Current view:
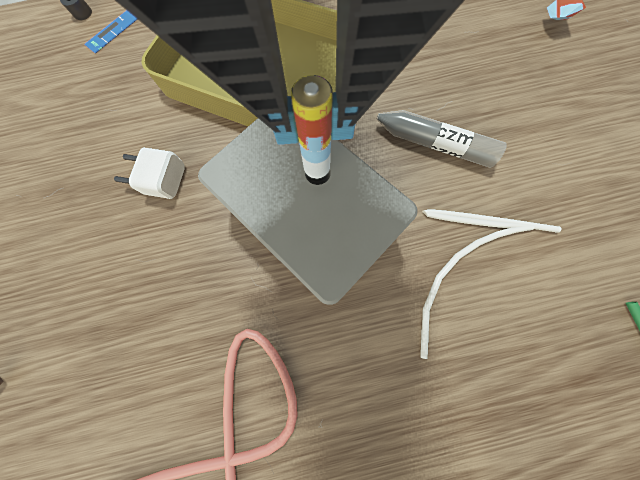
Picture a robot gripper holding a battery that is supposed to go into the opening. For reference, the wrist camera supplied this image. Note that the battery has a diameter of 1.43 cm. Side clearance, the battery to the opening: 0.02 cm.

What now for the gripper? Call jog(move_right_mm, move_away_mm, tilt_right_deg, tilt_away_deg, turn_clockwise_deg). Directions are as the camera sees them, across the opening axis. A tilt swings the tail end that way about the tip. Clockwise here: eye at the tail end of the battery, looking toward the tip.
jog(0.2, 0.1, 0, 0, 0)
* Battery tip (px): [316, 166]
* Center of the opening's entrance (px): [317, 172]
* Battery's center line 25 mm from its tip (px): [314, 137]
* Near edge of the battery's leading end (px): [317, 178]
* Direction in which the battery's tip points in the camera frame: [0.02, 0.22, 0.98]
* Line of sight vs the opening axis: 28.2 degrees
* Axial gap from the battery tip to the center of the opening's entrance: 7.3 mm
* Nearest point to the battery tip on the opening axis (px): [317, 166]
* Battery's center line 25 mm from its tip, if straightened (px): [314, 137]
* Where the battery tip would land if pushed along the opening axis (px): [317, 173]
